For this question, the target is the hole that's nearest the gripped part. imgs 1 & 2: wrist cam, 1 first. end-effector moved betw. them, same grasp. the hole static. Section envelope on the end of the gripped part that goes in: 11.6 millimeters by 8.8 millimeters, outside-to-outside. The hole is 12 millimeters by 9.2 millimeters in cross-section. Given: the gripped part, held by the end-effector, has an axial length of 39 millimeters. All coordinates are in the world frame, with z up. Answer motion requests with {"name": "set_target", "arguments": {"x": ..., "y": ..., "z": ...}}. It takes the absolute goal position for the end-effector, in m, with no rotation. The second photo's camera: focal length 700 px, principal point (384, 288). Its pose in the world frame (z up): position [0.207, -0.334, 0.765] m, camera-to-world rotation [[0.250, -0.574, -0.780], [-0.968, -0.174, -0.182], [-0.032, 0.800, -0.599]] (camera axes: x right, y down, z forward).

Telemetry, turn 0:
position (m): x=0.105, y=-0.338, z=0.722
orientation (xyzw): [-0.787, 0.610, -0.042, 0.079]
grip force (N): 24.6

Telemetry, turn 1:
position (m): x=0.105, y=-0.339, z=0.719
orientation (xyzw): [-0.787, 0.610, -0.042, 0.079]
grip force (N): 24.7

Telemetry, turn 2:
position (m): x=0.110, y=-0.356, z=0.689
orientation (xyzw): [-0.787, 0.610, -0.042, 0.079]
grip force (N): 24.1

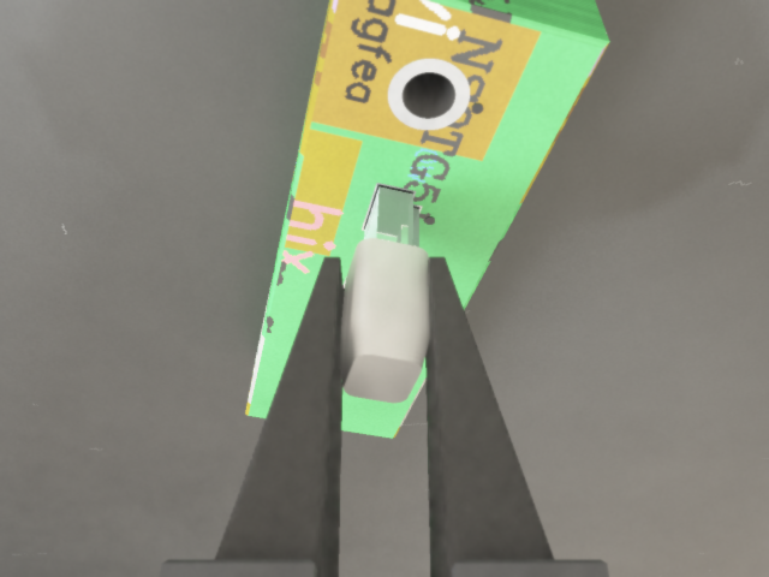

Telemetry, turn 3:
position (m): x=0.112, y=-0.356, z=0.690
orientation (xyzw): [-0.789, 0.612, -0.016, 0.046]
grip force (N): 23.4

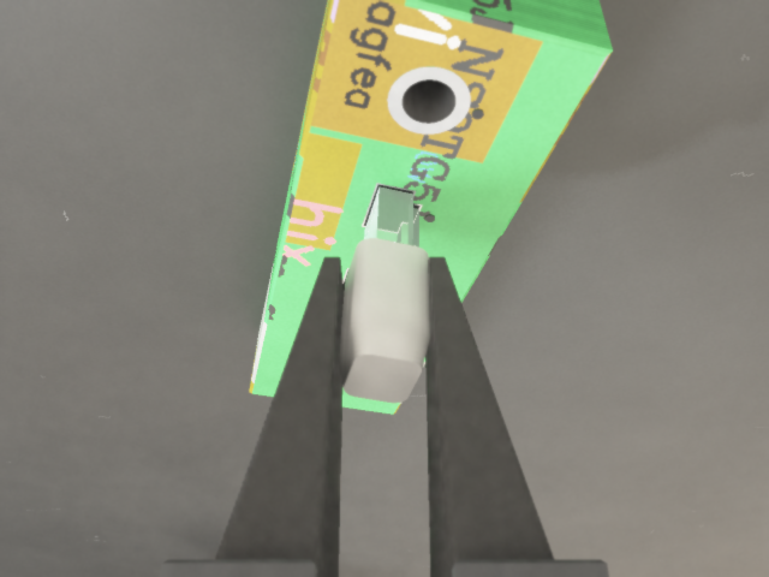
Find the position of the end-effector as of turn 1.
x=0.105, y=-0.339, z=0.719

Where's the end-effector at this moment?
x=0.112, y=-0.356, z=0.690

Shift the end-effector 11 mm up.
{"name": "set_target", "arguments": {"x": 0.112, "y": -0.356, "z": 0.701}}
